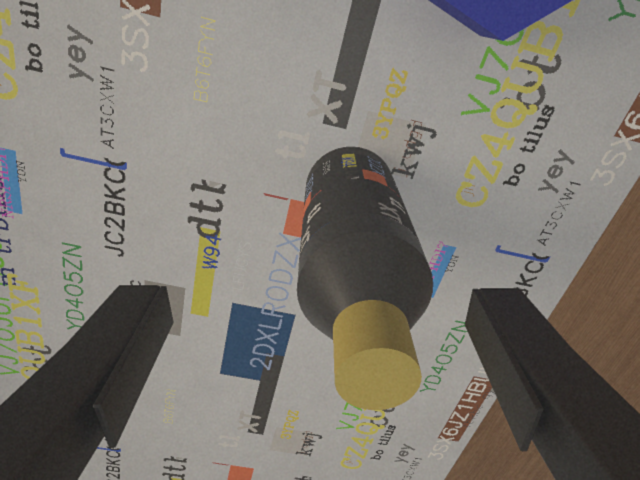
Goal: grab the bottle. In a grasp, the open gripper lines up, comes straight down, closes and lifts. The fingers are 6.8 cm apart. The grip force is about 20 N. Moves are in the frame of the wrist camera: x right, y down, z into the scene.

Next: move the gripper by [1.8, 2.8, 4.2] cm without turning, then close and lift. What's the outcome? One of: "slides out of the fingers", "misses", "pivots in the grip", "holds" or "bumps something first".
holds
